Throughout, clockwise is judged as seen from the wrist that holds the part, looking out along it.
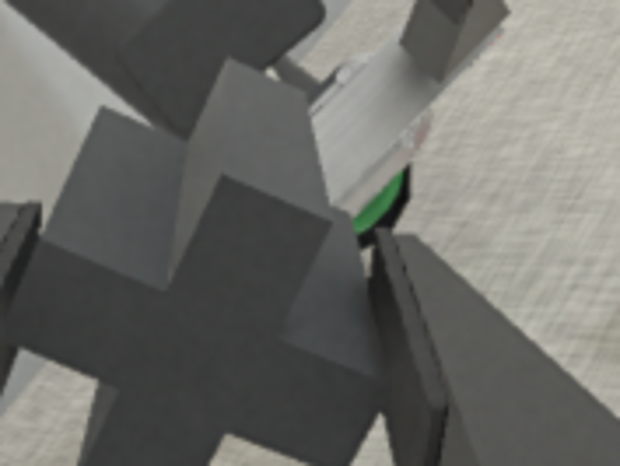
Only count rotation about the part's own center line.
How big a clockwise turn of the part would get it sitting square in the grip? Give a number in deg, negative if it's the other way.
-20

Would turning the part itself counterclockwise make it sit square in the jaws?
yes

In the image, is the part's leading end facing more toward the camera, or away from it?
away
